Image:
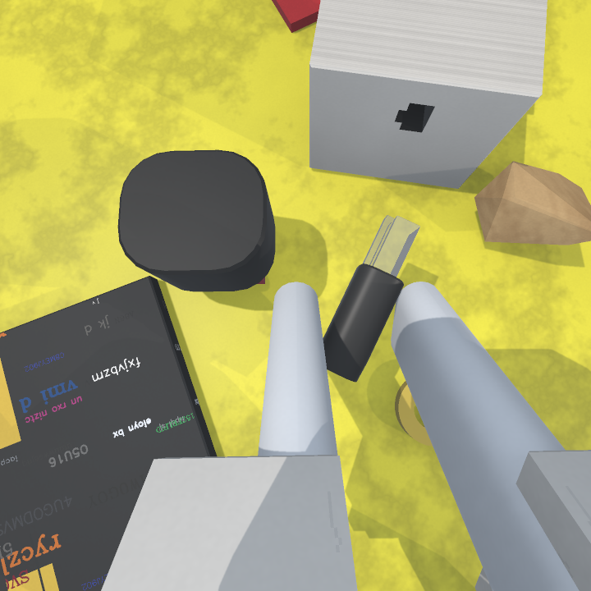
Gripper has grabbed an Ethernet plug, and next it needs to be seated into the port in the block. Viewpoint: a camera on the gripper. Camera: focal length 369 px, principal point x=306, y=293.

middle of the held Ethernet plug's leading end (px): x=403, y=225
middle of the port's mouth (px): x=416, y=118
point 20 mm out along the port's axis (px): x=408, y=182
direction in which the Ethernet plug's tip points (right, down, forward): [0.43, -0.90, 0.02]
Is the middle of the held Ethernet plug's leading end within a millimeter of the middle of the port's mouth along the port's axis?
no
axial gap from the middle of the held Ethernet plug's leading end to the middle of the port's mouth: 33 mm
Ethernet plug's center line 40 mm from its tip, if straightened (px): x=386, y=371
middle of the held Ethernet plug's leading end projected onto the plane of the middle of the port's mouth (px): x=416, y=118
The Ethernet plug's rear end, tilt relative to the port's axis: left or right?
left
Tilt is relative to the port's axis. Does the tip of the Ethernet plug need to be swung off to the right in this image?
No.
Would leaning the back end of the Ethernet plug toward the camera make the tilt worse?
No
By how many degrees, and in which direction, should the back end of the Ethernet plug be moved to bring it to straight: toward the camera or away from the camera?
4°, toward the camera
